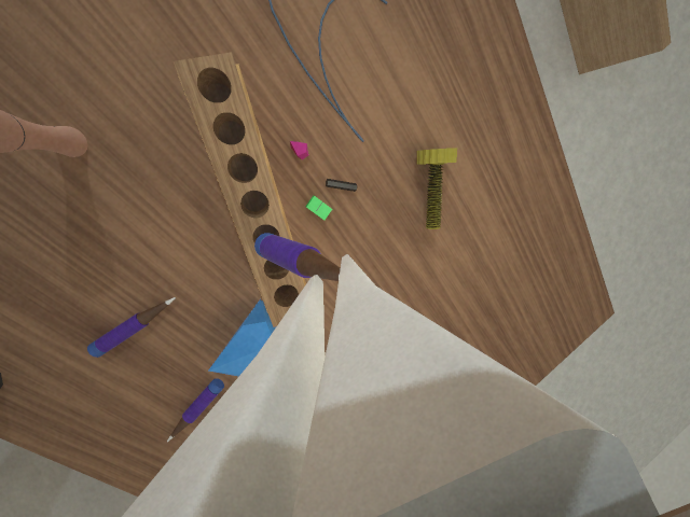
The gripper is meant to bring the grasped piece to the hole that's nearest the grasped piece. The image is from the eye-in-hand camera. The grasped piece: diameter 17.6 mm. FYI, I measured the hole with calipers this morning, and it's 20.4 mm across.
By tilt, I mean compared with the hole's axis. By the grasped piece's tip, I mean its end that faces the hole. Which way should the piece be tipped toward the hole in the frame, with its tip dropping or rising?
rising
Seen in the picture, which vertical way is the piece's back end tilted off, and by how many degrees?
Up, 3°
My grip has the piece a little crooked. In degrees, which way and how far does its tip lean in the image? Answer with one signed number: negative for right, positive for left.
19°
